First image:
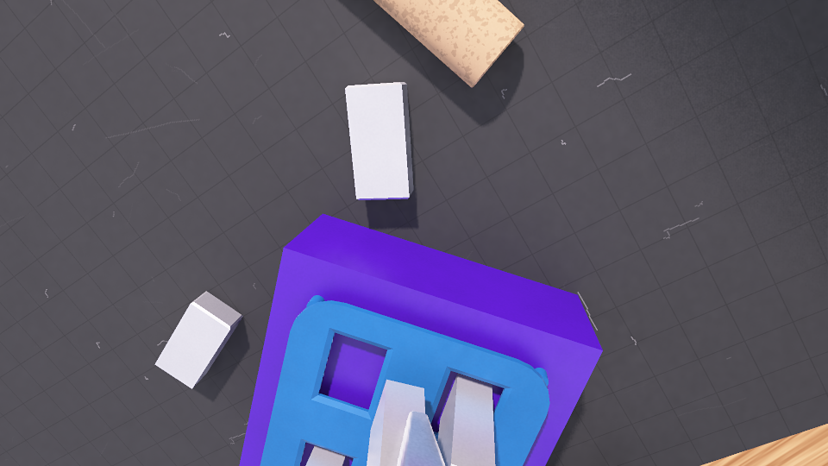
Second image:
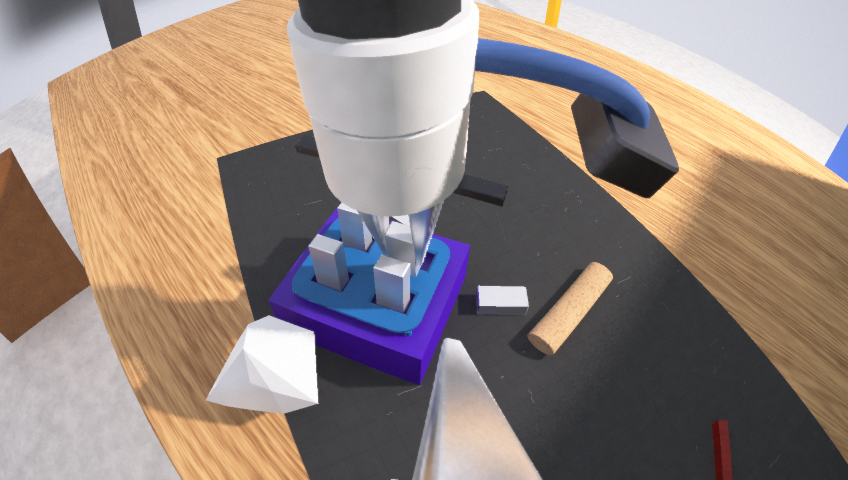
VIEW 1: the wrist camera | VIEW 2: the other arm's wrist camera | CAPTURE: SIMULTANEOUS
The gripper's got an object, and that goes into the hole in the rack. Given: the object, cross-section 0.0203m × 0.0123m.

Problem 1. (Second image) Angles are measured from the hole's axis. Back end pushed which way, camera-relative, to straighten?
Away from the camera.

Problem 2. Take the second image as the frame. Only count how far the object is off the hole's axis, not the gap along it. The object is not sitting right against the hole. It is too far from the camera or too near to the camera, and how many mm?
Too near to the camera, by 16.8 mm.

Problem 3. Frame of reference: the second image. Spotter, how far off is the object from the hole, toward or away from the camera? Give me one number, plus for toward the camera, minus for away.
+16.8 mm

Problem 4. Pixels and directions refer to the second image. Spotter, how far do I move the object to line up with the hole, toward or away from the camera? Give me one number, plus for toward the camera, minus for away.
-16.8 mm

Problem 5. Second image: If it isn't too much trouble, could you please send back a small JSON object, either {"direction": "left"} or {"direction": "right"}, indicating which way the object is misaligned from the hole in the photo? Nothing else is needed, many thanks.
{"direction": "left"}

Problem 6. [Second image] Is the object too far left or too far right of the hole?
left

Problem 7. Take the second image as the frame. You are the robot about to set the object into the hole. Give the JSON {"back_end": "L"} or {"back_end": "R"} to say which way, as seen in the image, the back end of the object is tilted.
{"back_end": "L"}

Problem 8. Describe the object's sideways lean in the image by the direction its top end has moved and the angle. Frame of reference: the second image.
Left, 3°
